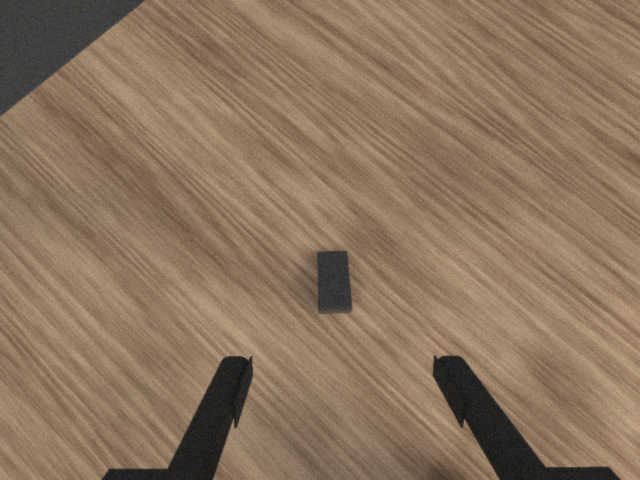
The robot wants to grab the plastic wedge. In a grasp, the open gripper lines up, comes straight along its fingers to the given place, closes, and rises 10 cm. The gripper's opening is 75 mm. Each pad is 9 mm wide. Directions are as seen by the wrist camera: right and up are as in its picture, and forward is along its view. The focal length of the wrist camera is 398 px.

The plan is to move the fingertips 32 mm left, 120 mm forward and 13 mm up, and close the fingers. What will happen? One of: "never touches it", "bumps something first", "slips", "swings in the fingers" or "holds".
bumps something first

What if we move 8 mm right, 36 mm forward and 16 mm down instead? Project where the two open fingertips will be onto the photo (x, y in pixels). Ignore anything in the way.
(279, 375) and (427, 375)

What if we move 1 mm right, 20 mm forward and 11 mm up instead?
(262, 328) and (422, 328)

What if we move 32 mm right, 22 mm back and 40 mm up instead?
(331, 273) and (539, 273)

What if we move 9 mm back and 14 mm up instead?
(249, 338) and (439, 338)

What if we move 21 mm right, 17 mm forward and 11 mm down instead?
(305, 378) and (469, 378)

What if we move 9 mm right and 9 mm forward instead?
(277, 359) and (448, 359)
